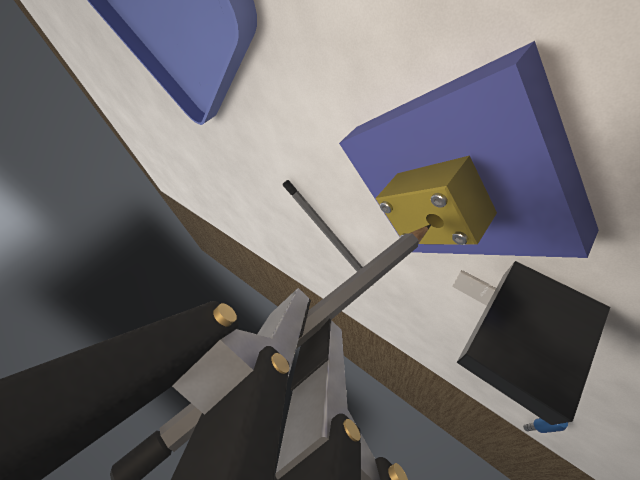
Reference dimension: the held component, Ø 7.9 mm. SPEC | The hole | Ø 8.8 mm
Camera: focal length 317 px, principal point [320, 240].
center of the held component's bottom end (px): [430, 224]
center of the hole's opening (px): [434, 220]
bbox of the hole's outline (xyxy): [426, 213, 443, 227]
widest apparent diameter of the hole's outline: 19 px
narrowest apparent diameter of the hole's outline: 12 px
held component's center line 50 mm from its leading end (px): [353, 287]
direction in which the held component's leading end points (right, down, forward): [0.75, -0.51, 0.43]
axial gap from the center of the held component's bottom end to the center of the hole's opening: 5 mm
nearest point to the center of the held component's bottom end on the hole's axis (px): [429, 228]
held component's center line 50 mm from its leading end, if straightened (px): [369, 307]
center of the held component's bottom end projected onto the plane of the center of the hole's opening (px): [435, 217]
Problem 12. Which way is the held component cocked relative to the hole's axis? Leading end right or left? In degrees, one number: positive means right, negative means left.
10.9
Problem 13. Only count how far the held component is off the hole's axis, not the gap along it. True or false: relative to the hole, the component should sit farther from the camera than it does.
True
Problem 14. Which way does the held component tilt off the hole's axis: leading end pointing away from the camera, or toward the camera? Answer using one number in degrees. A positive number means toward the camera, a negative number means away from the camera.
-5.2
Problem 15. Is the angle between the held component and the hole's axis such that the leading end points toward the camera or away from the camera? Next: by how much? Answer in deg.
away, 5.2 degrees
